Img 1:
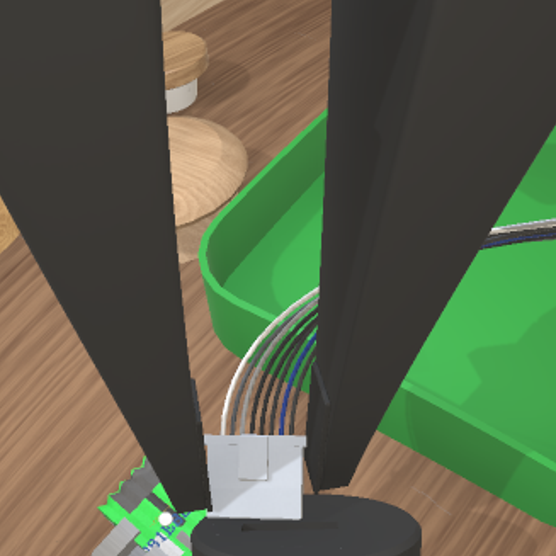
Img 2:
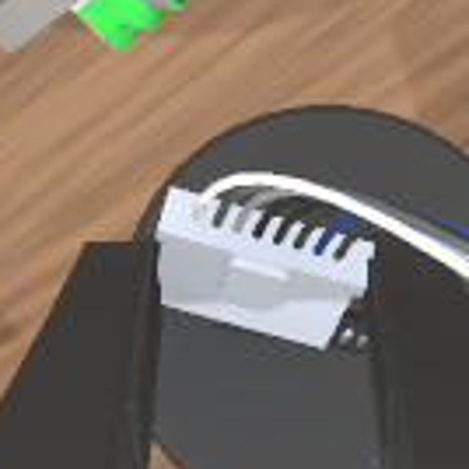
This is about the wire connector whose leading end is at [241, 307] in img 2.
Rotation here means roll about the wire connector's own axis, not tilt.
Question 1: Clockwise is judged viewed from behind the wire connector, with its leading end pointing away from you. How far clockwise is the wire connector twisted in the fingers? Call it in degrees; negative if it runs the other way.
+14

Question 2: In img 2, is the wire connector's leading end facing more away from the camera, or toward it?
Away

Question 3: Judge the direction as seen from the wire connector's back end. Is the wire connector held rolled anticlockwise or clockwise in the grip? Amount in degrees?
Clockwise, 14°

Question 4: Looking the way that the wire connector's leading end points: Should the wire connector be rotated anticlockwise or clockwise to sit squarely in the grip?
Anticlockwise
